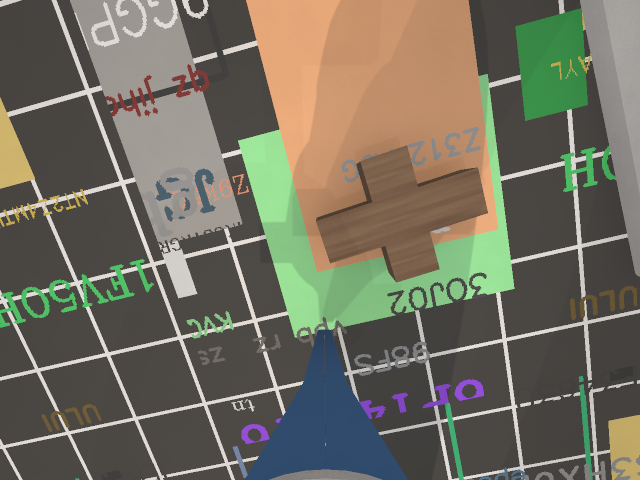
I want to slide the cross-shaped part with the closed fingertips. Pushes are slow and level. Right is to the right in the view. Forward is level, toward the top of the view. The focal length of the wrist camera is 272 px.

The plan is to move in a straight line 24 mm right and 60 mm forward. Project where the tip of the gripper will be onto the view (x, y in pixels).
(371, 227)

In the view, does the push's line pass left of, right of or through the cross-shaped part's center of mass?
Left of it

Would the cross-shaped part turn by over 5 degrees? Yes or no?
Yes
